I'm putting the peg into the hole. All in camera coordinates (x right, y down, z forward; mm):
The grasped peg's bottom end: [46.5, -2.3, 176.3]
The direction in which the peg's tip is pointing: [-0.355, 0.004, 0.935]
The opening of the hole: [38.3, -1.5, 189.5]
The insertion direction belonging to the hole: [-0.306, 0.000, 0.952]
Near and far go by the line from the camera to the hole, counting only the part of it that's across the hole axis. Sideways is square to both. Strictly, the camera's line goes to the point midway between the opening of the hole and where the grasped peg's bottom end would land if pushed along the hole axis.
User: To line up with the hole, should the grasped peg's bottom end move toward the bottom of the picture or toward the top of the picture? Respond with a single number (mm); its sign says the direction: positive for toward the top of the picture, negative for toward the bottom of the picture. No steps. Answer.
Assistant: -0.7

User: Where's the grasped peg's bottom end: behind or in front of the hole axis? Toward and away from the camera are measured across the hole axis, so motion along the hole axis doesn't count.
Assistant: behind

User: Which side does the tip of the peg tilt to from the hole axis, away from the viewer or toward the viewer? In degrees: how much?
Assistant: toward, 3°
